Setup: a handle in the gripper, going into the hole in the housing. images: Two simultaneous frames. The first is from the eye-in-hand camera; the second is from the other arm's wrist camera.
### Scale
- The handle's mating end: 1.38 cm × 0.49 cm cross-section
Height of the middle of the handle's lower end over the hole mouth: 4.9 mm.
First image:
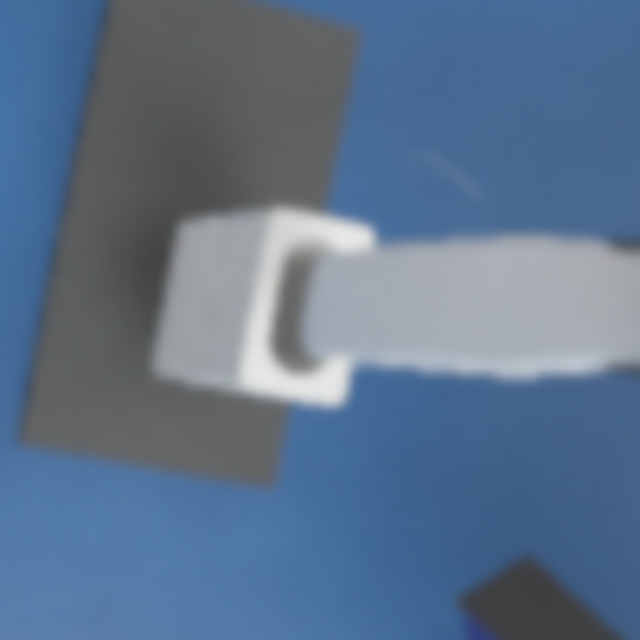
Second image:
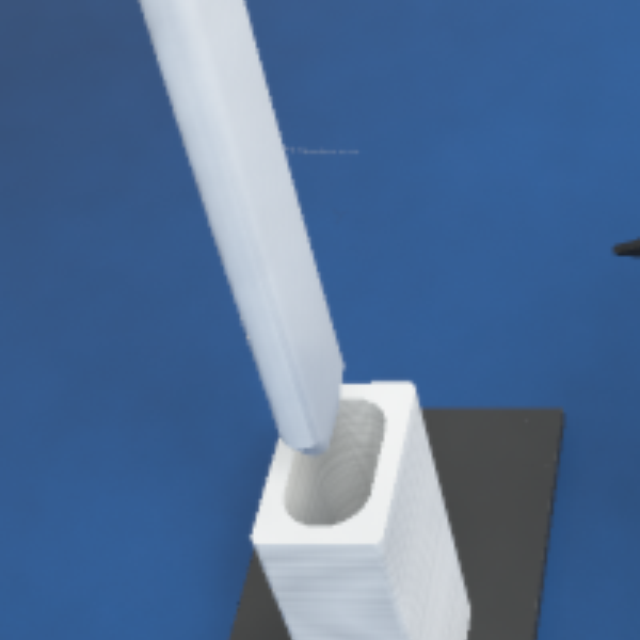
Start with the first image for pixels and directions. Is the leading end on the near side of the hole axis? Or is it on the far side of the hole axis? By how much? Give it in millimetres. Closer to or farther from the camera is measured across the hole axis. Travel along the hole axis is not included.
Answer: Near side, 0.5 mm
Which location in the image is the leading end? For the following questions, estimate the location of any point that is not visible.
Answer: (317, 303)
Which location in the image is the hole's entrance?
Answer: (307, 306)
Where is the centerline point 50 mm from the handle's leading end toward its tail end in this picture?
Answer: (496, 304)
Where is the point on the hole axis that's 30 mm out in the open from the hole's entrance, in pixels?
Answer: (401, 308)
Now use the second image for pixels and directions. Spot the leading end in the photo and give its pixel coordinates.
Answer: (320, 426)
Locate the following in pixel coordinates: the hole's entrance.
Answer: (335, 460)
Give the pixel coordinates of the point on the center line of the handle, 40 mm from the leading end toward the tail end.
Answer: (227, 117)
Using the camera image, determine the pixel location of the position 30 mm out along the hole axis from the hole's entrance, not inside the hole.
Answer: (269, 246)
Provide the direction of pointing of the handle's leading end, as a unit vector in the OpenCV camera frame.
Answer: [0.09, 0.64, 0.76]
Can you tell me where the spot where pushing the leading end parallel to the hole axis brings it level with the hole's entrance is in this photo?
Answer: (330, 457)
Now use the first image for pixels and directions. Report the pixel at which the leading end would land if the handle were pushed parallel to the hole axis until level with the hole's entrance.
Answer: (303, 303)
